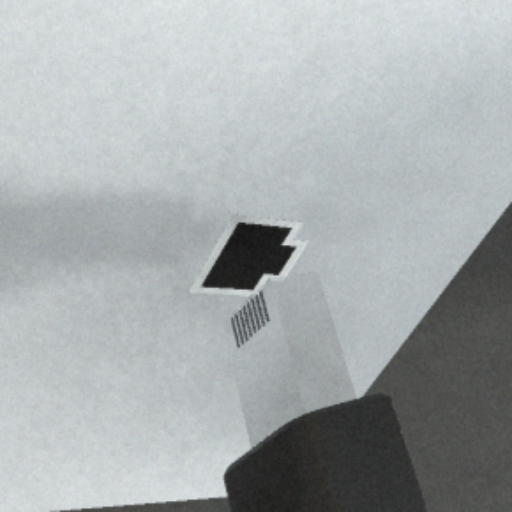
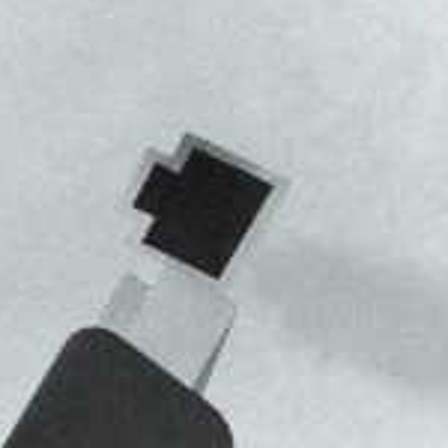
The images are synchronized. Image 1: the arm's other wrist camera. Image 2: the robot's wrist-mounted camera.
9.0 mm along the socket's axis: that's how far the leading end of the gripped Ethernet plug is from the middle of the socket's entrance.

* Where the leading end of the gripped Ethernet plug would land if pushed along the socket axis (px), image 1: [258, 236]

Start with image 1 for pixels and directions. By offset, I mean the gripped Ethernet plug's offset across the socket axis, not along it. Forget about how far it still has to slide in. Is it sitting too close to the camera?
Yes

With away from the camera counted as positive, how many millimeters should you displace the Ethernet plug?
3.6 mm
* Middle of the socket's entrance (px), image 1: [246, 257]
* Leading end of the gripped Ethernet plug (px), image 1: [269, 296]

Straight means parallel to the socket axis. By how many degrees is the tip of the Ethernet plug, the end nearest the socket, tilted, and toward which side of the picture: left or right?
4° to the left
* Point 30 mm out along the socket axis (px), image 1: [288, 503]
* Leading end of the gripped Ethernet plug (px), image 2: [171, 334]
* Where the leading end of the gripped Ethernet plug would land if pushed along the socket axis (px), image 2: [190, 246]
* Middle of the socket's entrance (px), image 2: [206, 214]

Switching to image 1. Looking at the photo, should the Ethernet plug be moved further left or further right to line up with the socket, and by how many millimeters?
Further left, 1.9 mm

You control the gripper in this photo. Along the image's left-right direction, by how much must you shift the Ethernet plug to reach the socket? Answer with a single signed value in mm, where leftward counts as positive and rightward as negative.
+1.9 mm
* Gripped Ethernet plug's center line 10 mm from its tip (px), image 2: [133, 415]

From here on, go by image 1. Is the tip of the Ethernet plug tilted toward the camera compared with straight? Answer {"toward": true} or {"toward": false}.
{"toward": true}

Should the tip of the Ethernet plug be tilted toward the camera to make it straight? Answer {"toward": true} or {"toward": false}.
{"toward": false}

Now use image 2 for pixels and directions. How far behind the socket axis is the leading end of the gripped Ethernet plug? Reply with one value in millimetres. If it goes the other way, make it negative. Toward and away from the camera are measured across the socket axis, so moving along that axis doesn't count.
4.0

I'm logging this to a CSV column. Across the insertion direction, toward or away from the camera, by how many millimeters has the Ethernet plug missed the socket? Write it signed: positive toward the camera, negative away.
-4.0
